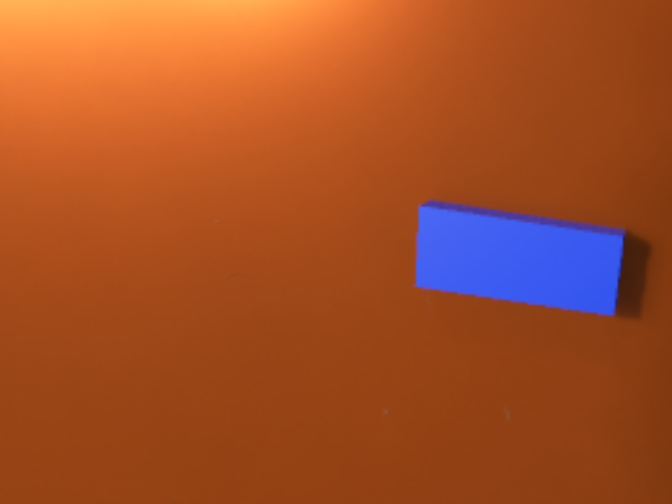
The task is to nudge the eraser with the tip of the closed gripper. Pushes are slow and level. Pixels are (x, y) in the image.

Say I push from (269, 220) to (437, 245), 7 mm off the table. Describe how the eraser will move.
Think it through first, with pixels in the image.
In the image, it goes mostly right.
The center of mass is at (521, 257).
The push's line passes through the center of mass.
Pushing right, through the center of mass, slides it with almost no turn.
Answer: It slides along with almost no turn.
